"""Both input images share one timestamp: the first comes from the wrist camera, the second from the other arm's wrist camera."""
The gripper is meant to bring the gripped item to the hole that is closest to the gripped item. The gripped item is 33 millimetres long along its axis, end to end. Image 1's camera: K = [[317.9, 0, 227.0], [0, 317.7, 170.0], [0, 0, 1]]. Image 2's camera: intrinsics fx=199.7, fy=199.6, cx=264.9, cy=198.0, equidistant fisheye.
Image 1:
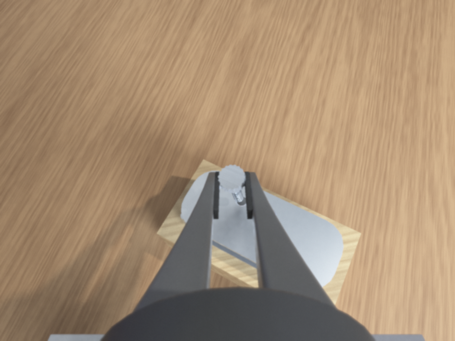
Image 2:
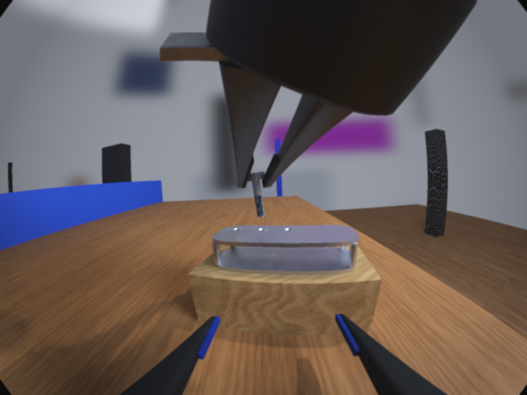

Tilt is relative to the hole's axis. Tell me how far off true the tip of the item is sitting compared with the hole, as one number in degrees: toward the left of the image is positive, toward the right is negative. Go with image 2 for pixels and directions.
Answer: -6°
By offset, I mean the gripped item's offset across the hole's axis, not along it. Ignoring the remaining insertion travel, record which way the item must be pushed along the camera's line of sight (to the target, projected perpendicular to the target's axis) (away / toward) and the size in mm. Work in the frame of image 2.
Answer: Away, 2.5 mm
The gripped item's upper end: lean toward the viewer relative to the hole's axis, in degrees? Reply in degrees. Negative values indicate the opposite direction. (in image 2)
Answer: 3
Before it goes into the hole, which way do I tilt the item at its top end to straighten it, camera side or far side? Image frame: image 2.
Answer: Far side
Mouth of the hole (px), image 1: (241, 200)
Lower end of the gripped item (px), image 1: (238, 197)
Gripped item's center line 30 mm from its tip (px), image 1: (232, 179)
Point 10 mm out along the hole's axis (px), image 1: (241, 195)
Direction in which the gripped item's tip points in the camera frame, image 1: [0.15, 0.41, 0.90]
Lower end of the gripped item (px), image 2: (261, 216)
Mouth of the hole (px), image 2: (263, 229)
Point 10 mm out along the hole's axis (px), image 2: (262, 217)
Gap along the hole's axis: 11.2 mm
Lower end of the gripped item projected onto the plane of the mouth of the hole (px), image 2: (261, 230)
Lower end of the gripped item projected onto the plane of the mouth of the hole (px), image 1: (238, 203)
